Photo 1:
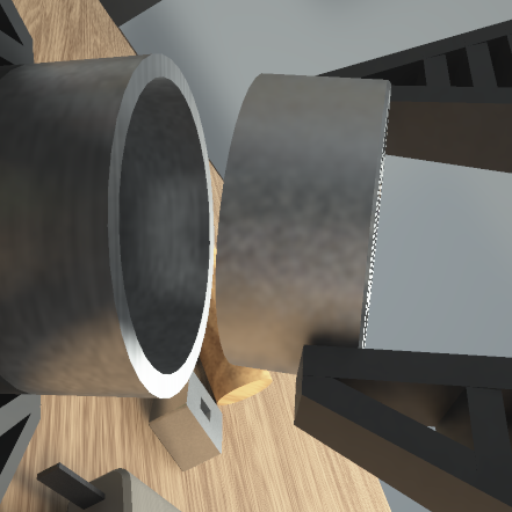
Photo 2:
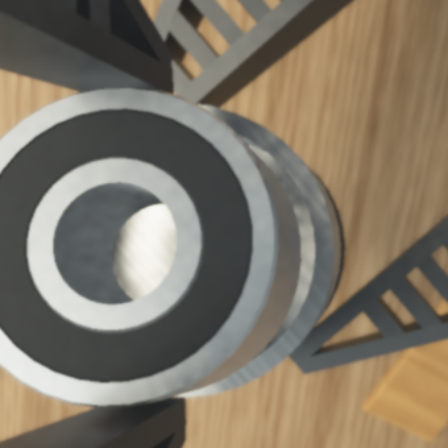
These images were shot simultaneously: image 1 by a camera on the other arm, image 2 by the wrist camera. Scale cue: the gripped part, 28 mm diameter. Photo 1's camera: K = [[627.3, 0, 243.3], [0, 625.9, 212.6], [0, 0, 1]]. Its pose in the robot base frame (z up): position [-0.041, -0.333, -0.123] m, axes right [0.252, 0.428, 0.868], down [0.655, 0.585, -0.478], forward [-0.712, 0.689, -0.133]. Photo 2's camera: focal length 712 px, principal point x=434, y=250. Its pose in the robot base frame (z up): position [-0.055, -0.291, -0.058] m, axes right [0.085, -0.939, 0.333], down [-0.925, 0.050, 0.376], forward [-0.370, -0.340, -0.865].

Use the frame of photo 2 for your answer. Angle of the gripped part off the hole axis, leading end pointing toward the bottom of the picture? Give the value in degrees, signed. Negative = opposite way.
7
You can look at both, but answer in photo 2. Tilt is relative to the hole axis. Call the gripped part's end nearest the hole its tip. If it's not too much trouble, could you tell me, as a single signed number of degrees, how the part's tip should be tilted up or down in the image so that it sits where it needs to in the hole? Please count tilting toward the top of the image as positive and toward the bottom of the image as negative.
+7°
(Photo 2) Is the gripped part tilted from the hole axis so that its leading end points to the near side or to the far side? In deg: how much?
Near side, 3 degrees
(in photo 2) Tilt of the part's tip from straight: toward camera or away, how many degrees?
Toward, 3°
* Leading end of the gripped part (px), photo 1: x=255, y=219
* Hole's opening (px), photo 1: x=174, y=224
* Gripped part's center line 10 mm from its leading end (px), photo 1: x=359, y=230
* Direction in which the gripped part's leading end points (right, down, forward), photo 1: [-0.97, -0.10, 0.22]
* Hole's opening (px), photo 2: x=186, y=250
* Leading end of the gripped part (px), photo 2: x=164, y=256
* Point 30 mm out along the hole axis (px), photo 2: x=68, y=256
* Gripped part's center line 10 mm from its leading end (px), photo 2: x=122, y=244
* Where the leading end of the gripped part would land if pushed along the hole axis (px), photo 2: x=186, y=254
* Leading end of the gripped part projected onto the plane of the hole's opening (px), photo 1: x=175, y=221
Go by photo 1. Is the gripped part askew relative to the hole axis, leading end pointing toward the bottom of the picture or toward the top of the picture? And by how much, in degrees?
Up, 7 degrees
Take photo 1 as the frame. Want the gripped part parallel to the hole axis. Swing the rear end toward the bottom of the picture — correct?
No
